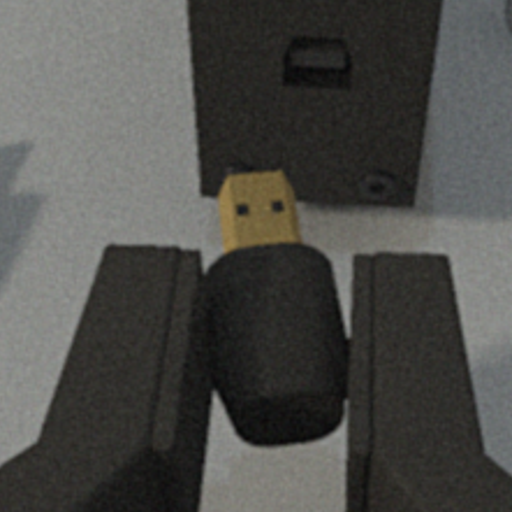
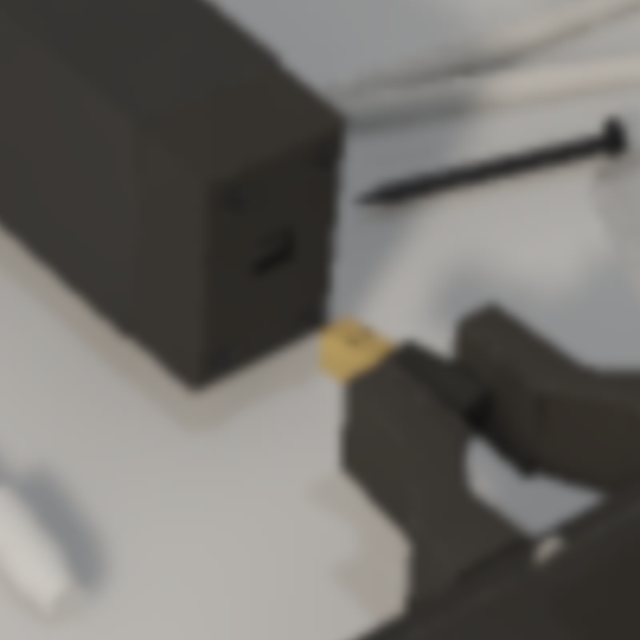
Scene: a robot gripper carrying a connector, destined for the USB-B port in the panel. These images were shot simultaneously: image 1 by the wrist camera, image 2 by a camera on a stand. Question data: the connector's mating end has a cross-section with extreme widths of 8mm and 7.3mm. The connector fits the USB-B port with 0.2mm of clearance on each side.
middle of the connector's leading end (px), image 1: [256, 198]
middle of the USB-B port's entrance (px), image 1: [317, 63]
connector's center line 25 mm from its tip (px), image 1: [283, 379]
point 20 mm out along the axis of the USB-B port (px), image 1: [310, 180]
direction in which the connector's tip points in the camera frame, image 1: [-0.17, -0.69, 0.70]
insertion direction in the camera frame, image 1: [0.01, -0.75, 0.66]
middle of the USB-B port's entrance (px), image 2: [274, 250]
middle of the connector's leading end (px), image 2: [333, 340]
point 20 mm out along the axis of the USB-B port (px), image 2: [351, 315]
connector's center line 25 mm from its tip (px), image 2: [453, 405]
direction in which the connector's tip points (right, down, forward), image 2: [-0.73, -0.46, 0.51]
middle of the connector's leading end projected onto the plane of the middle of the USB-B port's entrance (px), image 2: [247, 266]
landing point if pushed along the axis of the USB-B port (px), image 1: [269, 65]
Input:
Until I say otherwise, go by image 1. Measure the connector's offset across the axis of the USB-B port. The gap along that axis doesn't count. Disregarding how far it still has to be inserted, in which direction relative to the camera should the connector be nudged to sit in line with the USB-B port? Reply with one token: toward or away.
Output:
toward
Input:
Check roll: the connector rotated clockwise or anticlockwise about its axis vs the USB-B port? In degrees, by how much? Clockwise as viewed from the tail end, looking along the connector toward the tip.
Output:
anticlockwise, 2°
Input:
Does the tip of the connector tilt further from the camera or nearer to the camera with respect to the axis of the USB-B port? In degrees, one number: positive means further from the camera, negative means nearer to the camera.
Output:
+5
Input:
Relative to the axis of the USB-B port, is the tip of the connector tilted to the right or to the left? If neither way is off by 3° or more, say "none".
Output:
left
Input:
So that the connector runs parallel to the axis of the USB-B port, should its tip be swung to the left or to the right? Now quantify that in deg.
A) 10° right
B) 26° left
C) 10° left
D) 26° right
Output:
A
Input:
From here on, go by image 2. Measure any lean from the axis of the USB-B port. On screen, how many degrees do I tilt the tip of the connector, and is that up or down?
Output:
11°, up
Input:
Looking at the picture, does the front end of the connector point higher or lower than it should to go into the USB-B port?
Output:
lower
